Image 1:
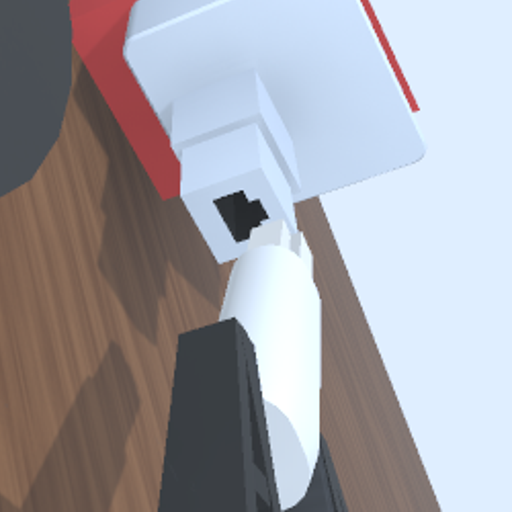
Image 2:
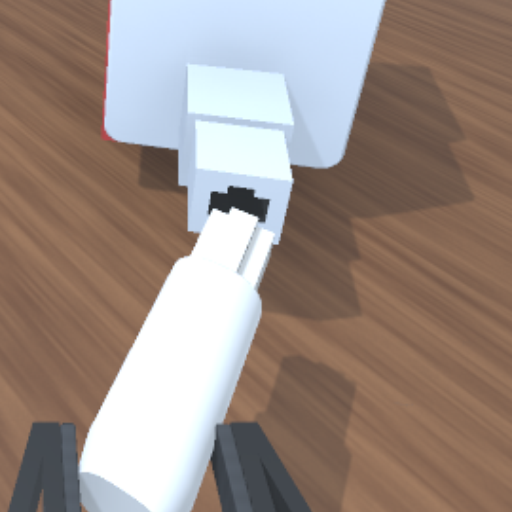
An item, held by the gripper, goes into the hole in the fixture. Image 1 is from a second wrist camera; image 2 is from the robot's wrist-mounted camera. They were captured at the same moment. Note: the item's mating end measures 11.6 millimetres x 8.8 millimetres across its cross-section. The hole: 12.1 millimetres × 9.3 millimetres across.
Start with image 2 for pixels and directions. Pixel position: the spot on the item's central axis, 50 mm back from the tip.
(135, 476)
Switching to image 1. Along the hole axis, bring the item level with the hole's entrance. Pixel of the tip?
(273, 199)
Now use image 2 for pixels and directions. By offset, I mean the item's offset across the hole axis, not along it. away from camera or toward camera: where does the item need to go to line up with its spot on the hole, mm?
away from camera, 9 mm
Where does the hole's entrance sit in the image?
(238, 207)
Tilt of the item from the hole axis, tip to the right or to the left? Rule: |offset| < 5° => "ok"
right
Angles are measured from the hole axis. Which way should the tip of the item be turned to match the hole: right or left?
Left
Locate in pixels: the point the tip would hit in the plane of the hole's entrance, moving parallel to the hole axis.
(236, 177)
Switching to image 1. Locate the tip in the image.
(280, 252)
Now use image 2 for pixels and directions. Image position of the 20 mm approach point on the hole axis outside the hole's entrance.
(245, 285)
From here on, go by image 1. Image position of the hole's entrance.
(239, 216)
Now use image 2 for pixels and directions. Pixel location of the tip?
(241, 232)
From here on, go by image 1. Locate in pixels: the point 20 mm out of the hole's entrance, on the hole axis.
(244, 291)
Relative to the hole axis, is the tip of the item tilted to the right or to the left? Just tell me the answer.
right
